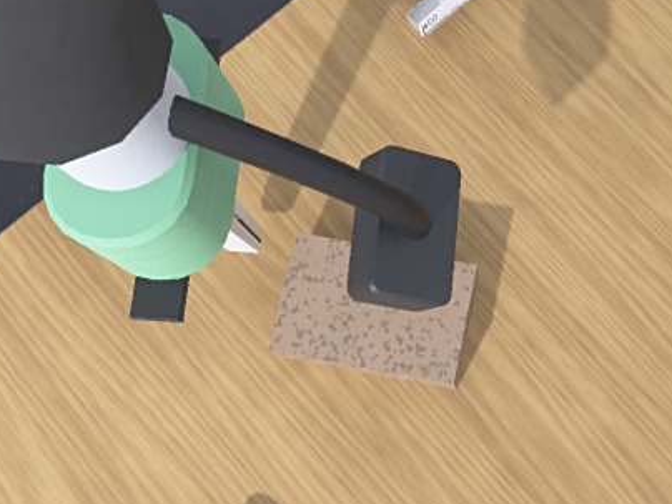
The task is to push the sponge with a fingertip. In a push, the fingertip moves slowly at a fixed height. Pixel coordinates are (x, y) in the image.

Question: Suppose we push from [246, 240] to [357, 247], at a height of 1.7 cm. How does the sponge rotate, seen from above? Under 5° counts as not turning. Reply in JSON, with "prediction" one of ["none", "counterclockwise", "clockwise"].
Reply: {"prediction": "clockwise"}
